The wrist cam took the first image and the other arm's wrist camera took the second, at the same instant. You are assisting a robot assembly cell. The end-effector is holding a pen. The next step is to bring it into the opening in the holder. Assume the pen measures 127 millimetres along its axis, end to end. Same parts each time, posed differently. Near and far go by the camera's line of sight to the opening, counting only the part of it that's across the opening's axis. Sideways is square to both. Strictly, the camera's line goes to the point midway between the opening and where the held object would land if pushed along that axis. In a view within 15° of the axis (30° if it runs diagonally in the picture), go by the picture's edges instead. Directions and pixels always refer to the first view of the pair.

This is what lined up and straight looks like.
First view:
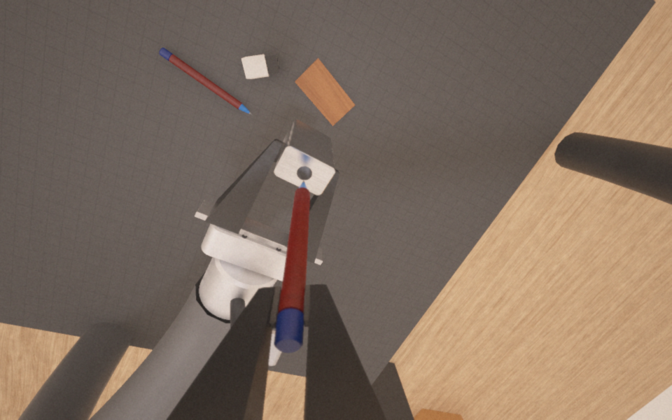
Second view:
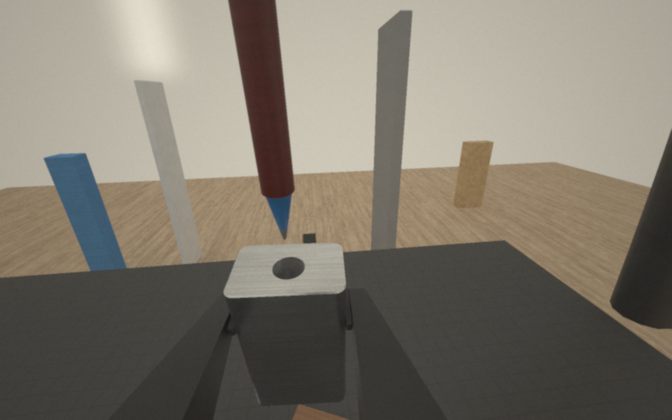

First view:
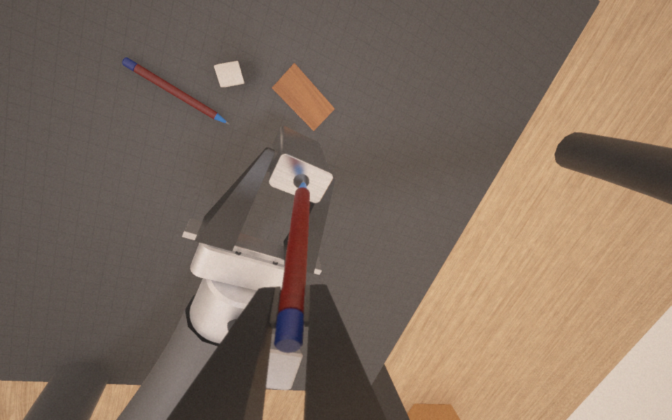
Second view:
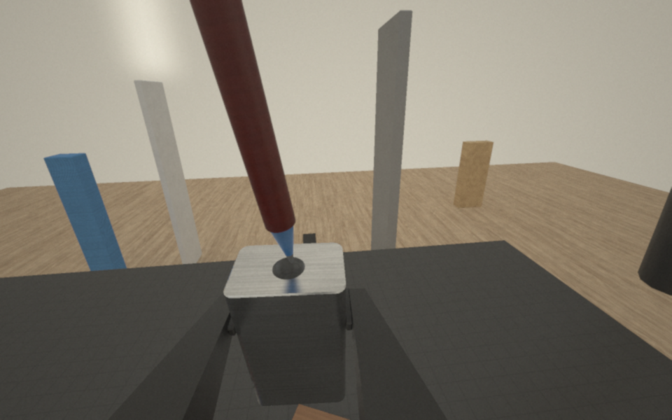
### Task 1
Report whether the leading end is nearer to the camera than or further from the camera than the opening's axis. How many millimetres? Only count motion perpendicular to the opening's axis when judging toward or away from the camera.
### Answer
0.5 mm nearer

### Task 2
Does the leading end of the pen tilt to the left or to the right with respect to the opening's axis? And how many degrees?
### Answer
7 degrees right

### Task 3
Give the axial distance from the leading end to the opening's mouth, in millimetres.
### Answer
1.4

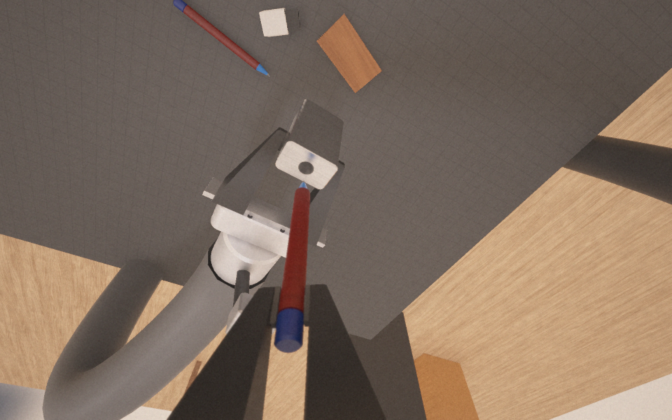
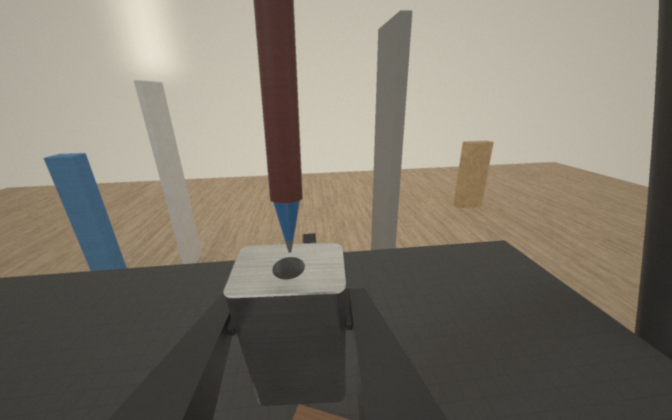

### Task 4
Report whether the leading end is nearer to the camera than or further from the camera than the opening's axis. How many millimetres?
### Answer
4.2 mm further

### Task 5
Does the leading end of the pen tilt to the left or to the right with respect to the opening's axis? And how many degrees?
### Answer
4 degrees left

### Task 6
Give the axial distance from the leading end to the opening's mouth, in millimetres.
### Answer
10.5

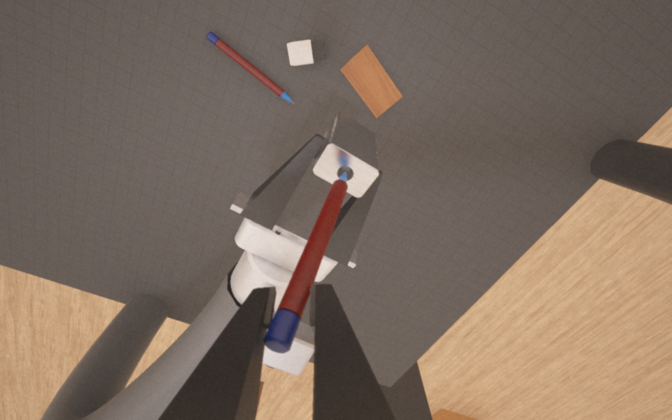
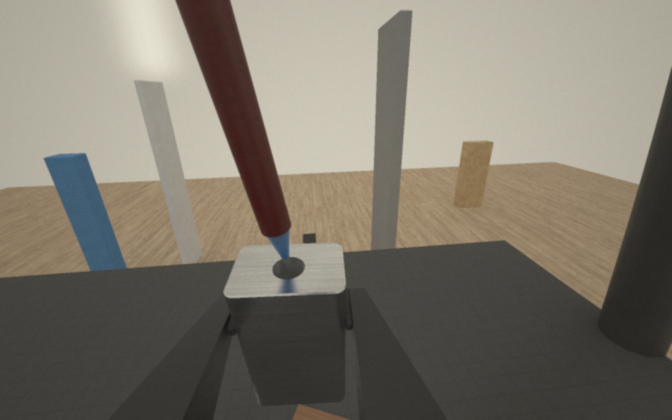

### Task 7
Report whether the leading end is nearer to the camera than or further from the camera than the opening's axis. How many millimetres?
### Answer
1.5 mm nearer

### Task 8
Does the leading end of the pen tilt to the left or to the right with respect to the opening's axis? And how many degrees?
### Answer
8 degrees right

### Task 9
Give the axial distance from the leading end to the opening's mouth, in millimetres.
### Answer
0.2

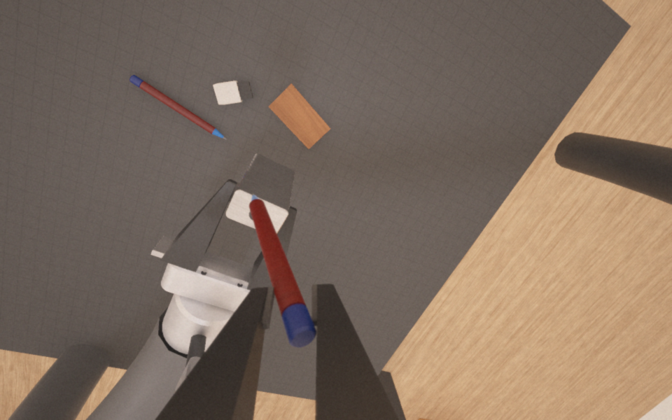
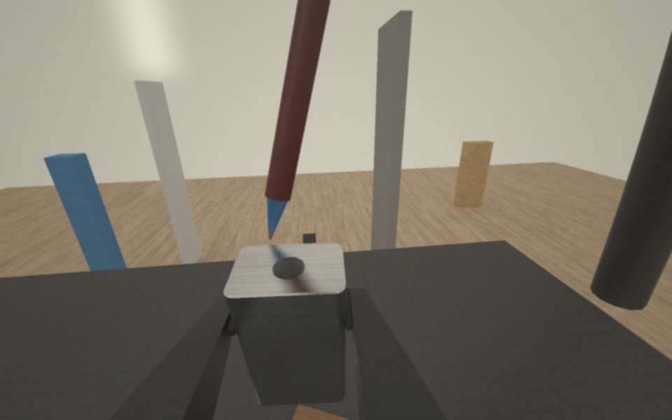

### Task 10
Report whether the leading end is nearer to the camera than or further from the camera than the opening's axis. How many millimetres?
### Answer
17.1 mm nearer

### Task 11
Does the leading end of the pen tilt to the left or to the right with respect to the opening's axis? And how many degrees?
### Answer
16 degrees left

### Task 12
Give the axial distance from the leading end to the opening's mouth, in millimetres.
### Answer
1.1

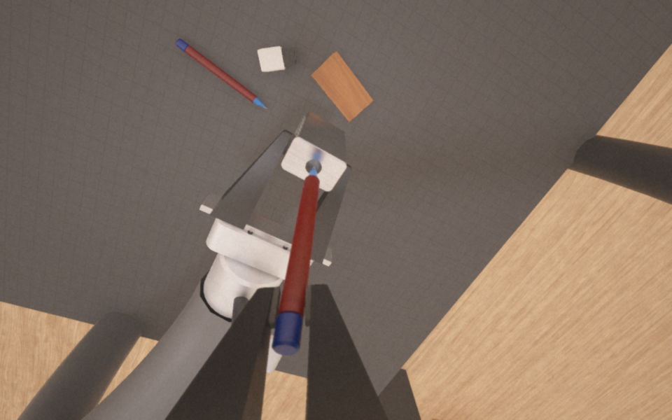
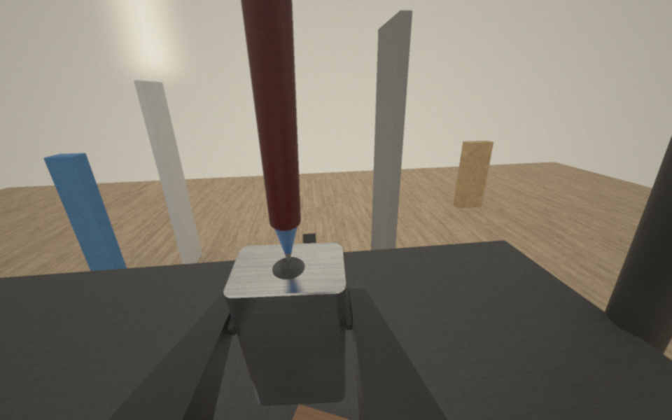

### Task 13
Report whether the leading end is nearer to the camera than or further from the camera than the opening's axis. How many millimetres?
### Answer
1.6 mm nearer

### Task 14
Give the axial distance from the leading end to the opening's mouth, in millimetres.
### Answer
2.4
